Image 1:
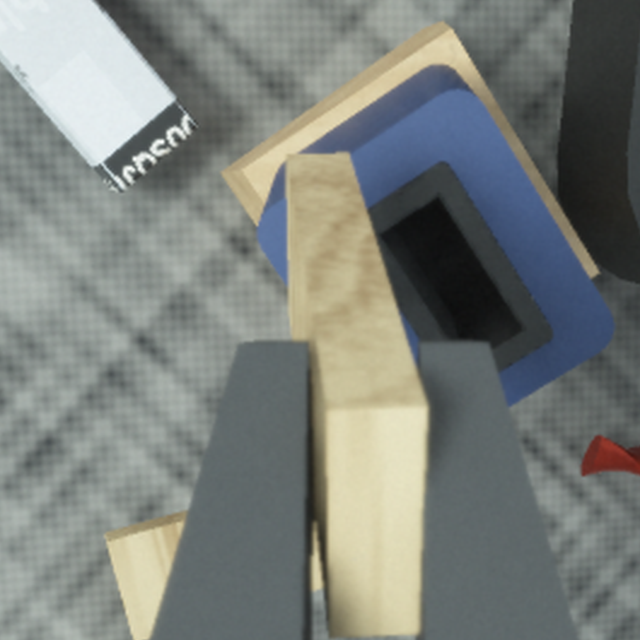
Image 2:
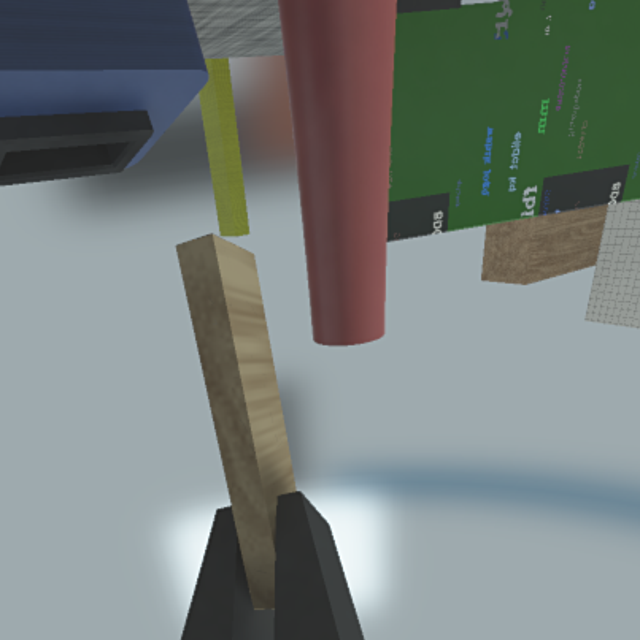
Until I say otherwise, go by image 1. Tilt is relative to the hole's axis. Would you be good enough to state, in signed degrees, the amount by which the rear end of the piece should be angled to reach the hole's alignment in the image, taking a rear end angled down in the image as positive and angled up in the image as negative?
-7.4°
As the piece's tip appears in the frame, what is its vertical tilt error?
Tip tilted up
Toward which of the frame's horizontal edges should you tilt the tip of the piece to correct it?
Toward the bottom edge
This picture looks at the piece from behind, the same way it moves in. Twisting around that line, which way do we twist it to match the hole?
Counterclockwise.
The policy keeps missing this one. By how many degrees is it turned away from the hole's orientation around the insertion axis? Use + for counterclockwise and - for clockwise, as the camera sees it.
-33.2°
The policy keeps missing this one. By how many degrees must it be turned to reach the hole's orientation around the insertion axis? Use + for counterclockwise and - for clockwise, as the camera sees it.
33.2°
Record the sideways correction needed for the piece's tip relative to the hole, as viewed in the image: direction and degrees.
Right, 4.9°
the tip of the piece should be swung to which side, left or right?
right
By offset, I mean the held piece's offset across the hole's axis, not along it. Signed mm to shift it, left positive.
-16 mm
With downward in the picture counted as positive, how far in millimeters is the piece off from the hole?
-9 mm
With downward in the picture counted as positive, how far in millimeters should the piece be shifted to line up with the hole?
+9 mm
